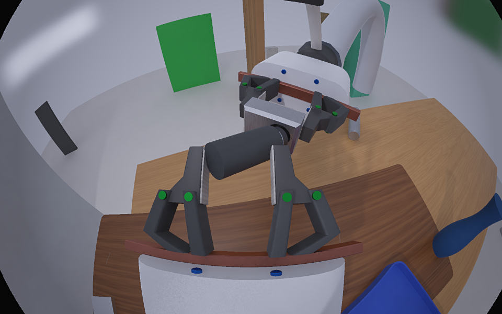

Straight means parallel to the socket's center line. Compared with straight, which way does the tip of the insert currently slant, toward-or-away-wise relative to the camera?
Away from the camera
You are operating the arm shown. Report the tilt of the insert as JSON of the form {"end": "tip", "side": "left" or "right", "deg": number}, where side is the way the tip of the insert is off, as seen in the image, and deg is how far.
{"end": "tip", "side": "right", "deg": 25.9}
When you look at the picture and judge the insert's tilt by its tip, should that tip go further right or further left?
The tip should go further left.
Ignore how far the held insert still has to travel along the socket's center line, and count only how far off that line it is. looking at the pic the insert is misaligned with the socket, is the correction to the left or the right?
to the left
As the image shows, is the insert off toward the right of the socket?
Yes
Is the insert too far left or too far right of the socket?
right
